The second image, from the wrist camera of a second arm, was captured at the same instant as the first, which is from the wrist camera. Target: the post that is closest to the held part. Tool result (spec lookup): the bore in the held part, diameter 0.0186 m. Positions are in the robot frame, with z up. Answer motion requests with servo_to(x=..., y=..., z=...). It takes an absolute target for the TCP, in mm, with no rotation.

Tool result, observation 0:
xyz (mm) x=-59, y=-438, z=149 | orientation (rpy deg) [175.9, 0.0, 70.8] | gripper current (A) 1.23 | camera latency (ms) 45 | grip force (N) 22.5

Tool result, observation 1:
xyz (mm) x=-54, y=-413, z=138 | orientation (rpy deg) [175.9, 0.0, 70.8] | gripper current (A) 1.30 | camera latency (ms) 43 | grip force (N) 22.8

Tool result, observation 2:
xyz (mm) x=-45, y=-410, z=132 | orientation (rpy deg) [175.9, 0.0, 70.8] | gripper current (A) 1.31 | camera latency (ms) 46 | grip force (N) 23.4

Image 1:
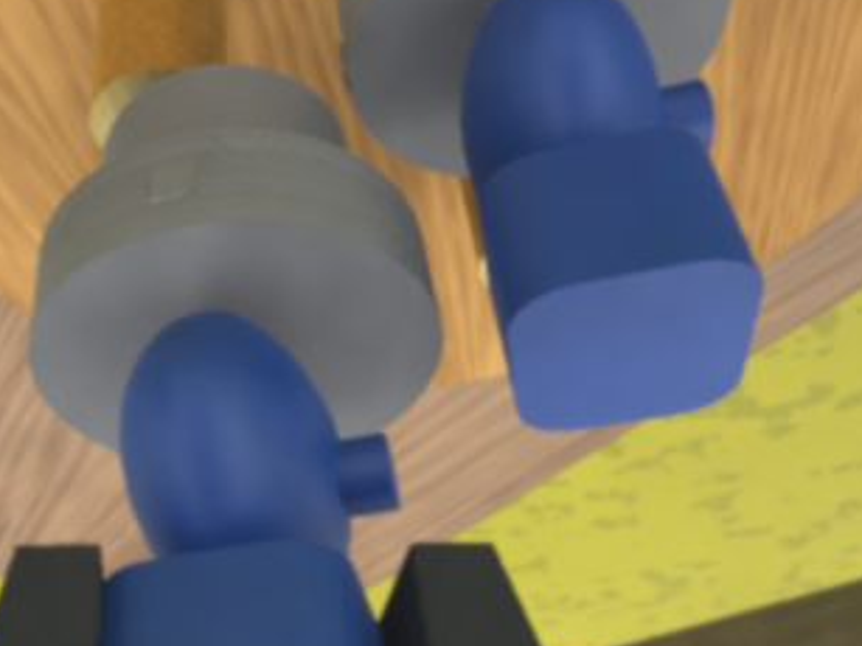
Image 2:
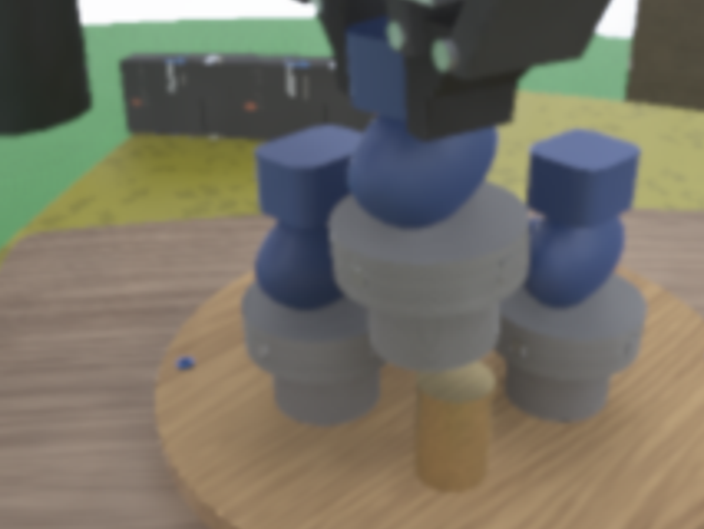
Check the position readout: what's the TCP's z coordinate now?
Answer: 132 mm

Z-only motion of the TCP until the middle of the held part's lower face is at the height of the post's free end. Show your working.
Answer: Now at x=-45, y=-410, z=132
Move by x=0, y=0, z=-8
x: -45 + 0 = -45
y: -410 + 0 = -410
z: 132 - 8 = 124
=> servo_to(x=-45, y=-410, z=124)

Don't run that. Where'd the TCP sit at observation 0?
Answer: x=-59, y=-438, z=149

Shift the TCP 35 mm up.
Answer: servo_to(x=-45, y=-410, z=167)
